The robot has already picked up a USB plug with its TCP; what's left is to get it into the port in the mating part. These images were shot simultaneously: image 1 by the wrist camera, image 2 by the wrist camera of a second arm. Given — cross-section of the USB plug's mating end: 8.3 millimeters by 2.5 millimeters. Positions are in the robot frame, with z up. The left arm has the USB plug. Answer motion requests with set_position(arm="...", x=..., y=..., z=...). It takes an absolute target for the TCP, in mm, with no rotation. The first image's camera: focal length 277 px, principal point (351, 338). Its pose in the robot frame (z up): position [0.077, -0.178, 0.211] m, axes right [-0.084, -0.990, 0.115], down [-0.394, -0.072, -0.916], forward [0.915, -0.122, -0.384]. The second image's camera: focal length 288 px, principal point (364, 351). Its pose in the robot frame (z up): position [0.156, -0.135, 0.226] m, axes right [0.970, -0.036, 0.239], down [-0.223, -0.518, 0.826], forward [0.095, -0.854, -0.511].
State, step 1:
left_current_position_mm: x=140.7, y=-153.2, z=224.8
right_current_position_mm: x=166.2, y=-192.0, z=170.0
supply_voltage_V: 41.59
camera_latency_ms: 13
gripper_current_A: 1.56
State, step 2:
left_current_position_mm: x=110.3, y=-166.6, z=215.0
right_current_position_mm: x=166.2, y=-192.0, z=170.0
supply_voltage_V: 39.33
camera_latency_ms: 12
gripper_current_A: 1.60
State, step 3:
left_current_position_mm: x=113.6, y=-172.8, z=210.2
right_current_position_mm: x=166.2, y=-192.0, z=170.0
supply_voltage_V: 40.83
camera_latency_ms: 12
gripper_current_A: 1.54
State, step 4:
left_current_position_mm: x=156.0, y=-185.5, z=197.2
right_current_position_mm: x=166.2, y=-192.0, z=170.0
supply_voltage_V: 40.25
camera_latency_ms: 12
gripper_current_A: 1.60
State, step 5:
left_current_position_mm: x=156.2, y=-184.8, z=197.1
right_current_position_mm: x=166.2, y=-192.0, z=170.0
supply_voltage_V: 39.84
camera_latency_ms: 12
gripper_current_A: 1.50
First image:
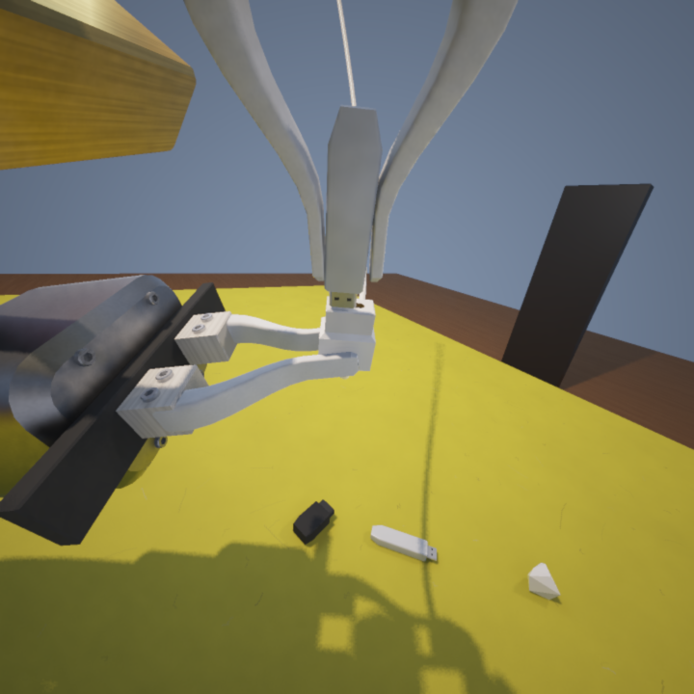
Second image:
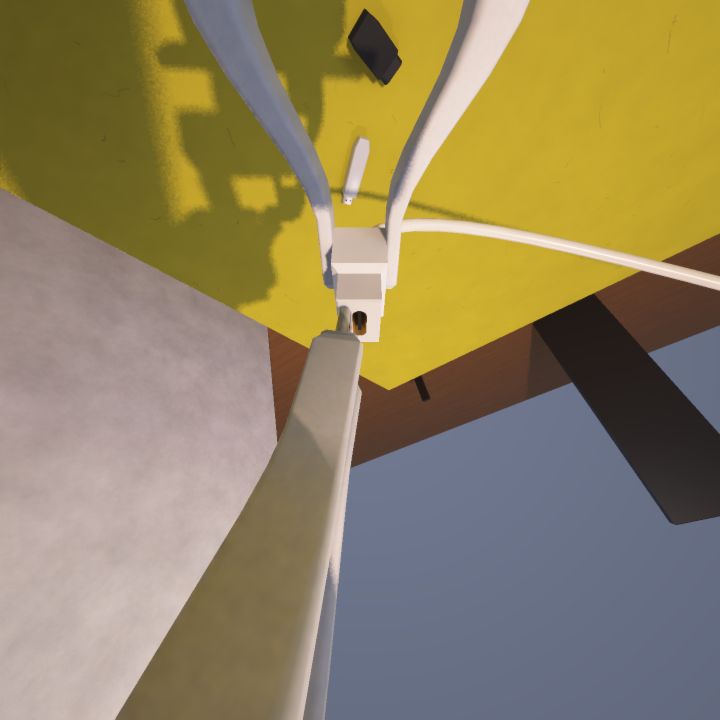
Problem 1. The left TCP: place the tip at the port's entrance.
set_position(arm="left", x=159.1, y=-187.6, z=196.8)

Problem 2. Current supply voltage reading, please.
39.84 V
